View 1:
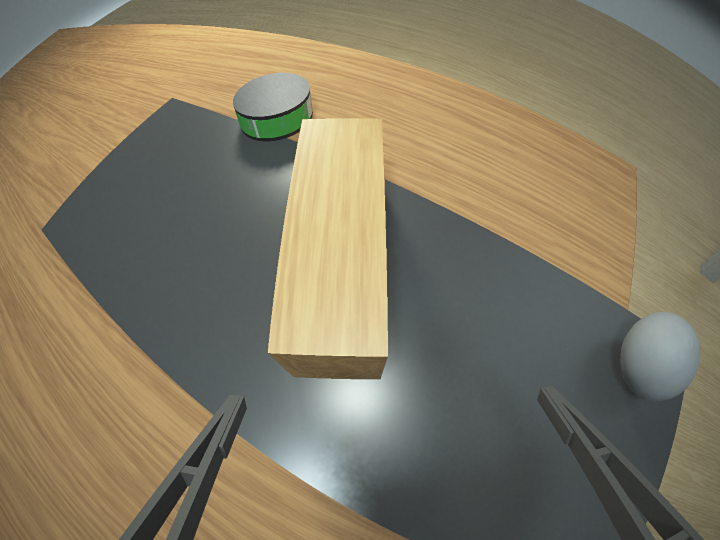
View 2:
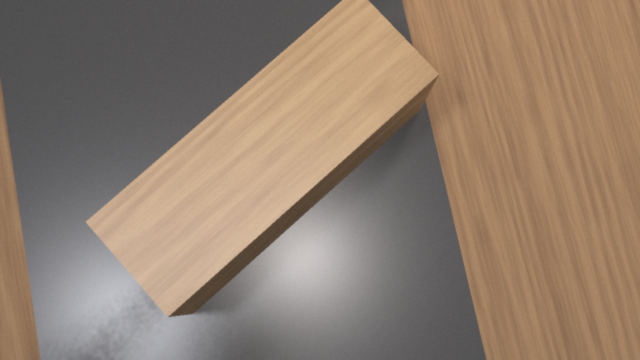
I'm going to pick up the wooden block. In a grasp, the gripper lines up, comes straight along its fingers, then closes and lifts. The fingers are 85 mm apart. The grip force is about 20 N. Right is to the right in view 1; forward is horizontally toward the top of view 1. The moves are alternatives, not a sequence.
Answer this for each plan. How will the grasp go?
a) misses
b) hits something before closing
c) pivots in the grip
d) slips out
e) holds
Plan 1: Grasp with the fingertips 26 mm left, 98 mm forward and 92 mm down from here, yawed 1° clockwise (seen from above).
e
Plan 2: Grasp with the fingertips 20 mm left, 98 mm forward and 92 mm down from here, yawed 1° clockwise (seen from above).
e
